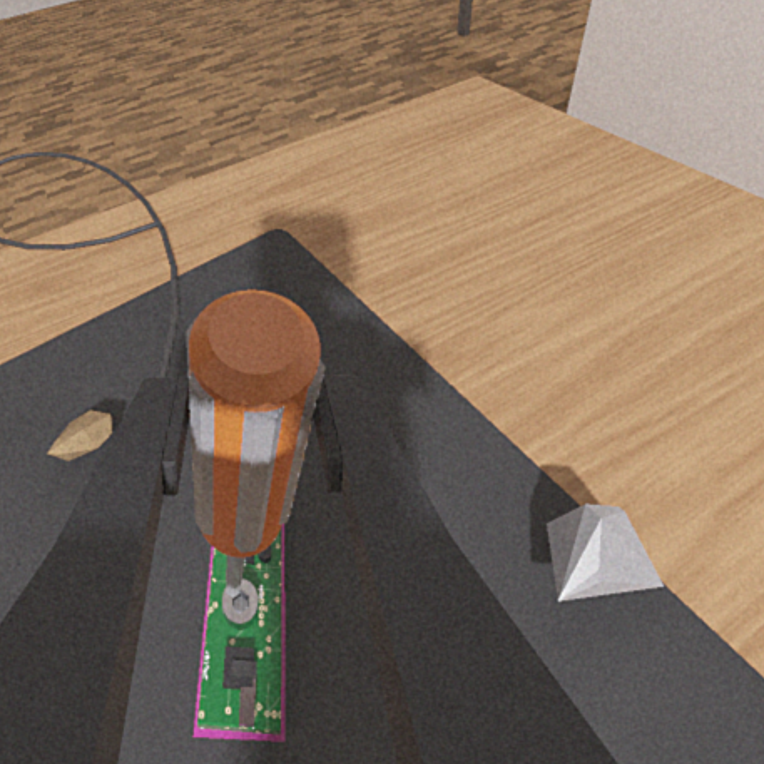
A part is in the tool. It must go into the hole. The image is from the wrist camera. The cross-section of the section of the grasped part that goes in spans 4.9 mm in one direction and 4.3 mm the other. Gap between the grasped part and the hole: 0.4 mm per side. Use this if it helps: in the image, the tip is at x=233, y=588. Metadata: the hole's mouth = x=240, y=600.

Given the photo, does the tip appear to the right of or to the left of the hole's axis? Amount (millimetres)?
left, 2.0 mm
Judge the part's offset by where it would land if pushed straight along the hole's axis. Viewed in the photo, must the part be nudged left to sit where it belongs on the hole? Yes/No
No
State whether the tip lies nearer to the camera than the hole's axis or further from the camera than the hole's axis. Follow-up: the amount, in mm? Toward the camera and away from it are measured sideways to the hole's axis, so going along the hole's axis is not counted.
nearer, 2.3 mm
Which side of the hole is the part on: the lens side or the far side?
the lens side
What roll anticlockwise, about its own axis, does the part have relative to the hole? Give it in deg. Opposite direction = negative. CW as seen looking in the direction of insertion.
4
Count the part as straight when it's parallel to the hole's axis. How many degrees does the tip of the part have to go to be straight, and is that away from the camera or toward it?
4°, toward the camera
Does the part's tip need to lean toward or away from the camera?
It needs to lean toward the camera.
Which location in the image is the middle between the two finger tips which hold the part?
x=250, y=387
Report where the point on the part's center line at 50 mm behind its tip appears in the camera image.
x=238, y=528
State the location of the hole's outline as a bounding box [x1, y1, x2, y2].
[232, 590, 247, 610]
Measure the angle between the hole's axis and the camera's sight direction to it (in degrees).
16°
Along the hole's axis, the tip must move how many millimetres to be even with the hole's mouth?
19.1 mm
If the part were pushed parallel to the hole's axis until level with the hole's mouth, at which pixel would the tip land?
x=234, y=609
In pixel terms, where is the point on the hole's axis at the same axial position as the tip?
x=238, y=578
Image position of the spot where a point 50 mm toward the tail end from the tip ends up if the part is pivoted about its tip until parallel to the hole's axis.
x=227, y=515
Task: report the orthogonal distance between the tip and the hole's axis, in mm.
3.0 mm
